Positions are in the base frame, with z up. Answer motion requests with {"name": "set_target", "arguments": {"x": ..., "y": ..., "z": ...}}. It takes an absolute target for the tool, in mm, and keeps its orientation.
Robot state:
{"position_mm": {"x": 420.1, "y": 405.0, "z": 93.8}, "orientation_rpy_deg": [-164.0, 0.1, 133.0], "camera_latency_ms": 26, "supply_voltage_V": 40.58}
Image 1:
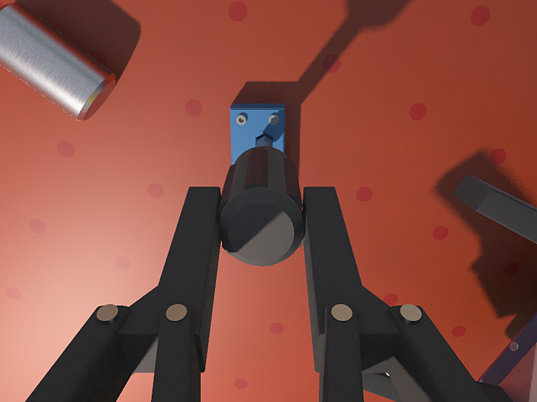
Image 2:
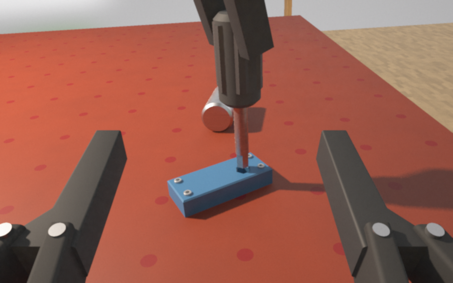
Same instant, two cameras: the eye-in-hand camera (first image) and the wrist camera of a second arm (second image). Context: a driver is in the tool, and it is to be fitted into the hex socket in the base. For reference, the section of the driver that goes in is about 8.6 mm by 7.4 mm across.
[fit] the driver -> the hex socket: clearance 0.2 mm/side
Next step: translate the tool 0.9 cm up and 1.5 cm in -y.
{"name": "set_target", "arguments": {"x": 420.1, "y": 390.0, "z": 102.8}}

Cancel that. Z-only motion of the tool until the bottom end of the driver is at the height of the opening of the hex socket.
{"name": "set_target", "arguments": {"x": 420.1, "y": 405.0, "z": 90.8}}

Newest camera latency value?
26 ms
